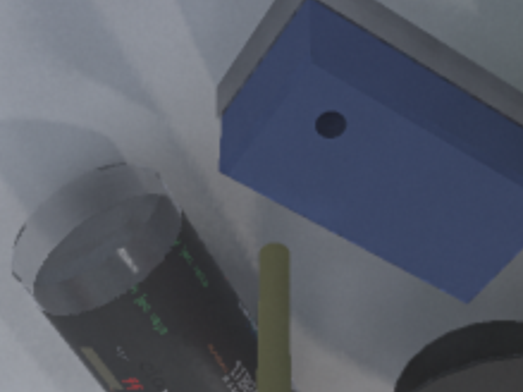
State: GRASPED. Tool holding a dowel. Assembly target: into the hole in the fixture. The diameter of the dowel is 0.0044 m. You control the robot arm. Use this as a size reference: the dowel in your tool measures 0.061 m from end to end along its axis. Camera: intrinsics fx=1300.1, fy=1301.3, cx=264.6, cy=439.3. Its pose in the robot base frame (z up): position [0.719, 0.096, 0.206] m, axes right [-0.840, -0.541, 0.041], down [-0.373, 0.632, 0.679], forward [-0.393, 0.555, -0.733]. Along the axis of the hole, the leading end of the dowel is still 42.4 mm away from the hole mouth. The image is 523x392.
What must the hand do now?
Shift the dowel 9.1 mm right and 7.3 mm away from the camera. Then guide it straight in.

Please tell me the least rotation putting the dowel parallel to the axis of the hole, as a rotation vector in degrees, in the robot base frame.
[1, 0, 0]

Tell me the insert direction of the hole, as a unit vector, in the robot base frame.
[0.00, -0.09, -1.00]

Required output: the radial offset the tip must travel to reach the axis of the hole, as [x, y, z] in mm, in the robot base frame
[-11.7, 0.8, -0.1]

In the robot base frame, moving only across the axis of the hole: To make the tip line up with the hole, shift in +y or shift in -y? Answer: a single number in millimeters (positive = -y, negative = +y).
-0.8

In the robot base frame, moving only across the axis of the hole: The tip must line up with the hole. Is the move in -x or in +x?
-x

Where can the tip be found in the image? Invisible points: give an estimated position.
(274, 251)

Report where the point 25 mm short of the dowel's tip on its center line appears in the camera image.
(274, 375)

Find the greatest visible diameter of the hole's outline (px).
32 px

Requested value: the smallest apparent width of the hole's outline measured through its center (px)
27 px

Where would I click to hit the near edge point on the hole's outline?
(330, 111)

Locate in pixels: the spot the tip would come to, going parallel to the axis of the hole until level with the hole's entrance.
(275, 88)
